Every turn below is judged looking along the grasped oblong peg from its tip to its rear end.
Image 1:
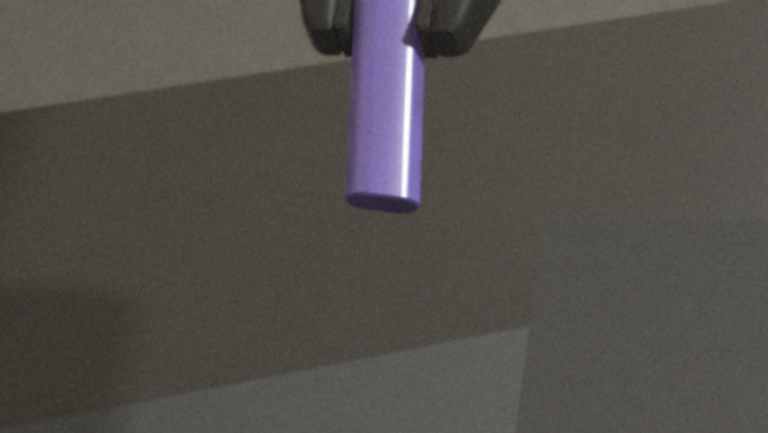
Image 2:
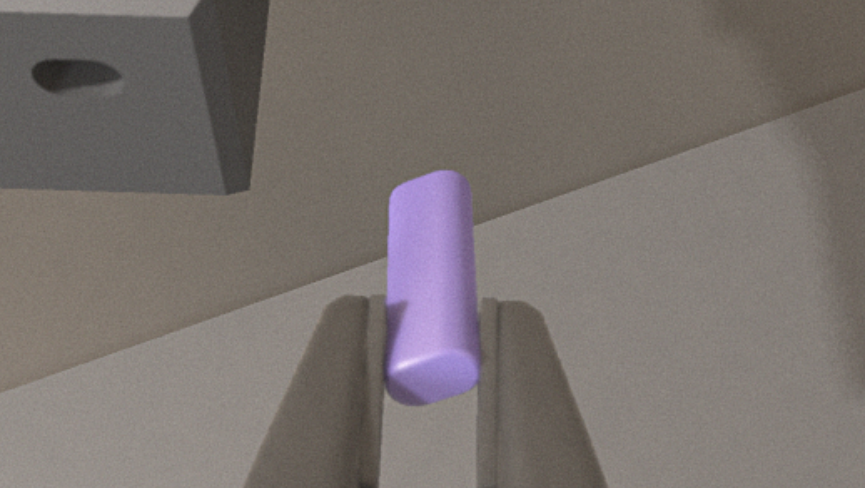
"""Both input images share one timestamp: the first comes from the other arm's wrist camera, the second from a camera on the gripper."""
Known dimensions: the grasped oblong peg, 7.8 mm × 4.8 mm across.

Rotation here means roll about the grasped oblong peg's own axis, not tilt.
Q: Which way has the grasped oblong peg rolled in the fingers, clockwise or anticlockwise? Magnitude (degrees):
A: Clockwise, 24.4 deg

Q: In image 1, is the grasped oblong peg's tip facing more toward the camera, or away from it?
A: Toward

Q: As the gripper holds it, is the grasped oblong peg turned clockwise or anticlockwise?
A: Clockwise
